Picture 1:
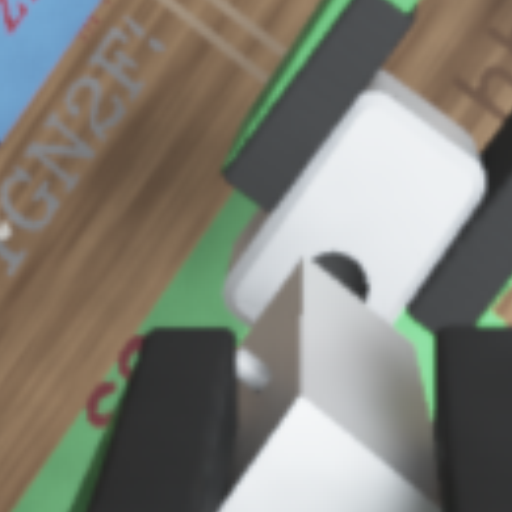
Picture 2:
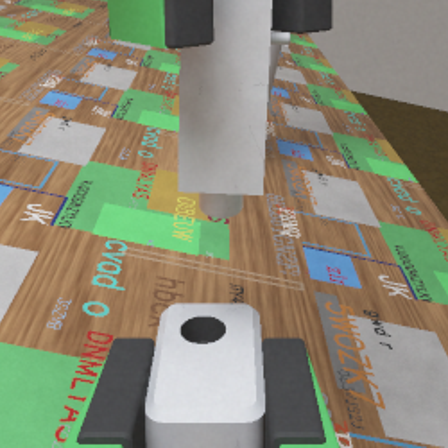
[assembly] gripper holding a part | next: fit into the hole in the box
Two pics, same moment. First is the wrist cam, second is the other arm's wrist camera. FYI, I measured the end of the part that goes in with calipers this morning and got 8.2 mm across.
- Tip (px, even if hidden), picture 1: (327, 326)
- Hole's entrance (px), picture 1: (333, 288)
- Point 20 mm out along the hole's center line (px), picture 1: (331, 351)
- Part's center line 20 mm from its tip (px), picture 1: (329, 387)
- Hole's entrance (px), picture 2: (202, 329)
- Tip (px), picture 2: (220, 207)
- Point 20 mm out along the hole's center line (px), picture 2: (202, 235)
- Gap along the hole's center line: 27.9 mm
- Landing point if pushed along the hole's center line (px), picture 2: (221, 343)
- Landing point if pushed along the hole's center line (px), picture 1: (330, 241)
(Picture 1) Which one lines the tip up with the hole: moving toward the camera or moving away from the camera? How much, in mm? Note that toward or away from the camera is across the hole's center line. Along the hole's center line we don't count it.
5.8 mm away
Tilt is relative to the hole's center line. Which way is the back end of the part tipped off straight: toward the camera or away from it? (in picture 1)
The back end is tipped toward the camera.
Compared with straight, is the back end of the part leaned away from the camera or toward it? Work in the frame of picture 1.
Toward the camera
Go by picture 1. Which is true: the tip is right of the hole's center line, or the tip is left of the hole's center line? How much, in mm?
0.5 mm left
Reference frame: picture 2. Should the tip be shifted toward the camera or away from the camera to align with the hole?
Away
